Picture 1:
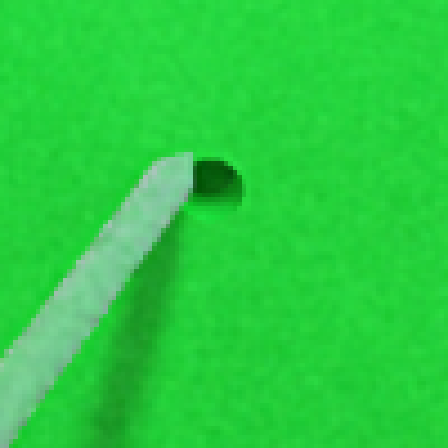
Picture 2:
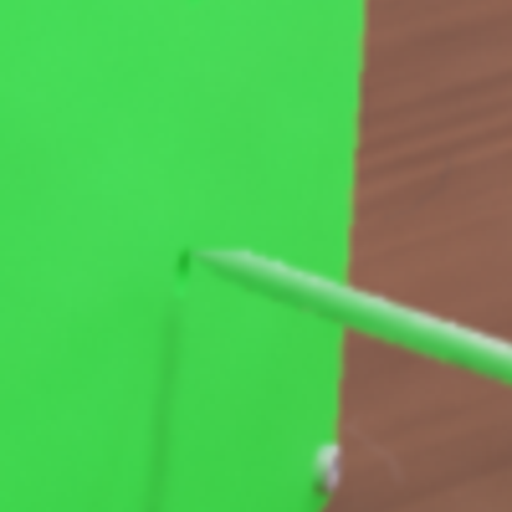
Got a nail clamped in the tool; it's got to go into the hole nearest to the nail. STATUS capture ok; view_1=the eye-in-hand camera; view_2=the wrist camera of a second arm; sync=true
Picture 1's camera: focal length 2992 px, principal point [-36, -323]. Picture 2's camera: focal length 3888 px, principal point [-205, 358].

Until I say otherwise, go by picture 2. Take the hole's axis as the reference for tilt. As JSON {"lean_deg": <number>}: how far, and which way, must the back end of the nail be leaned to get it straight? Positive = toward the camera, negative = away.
{"lean_deg": -17}
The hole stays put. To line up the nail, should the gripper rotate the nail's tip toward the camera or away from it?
Rotate the tip 17° toward the camera.
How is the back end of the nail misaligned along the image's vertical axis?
Tilted down
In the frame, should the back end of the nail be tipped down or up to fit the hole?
up
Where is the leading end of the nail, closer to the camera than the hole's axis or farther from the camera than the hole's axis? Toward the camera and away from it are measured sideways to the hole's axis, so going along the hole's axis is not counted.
closer
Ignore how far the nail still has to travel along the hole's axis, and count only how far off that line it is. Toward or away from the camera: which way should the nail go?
Away from the camera
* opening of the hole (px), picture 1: [210, 189]
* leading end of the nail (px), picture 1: [189, 155]
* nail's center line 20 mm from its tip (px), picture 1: [97, 278]
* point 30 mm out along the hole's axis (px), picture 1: [249, 405]
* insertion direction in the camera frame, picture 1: [0.01, -0.23, 0.97]
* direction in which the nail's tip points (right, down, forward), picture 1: [0.33, -0.21, 0.92]
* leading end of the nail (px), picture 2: [192, 252]
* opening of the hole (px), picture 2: [183, 271]
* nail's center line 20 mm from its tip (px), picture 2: [393, 323]
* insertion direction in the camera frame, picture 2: [-0.92, -0.17, 0.34]
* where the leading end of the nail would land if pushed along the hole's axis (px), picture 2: [178, 250]
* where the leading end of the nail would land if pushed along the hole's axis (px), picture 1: [187, 148]
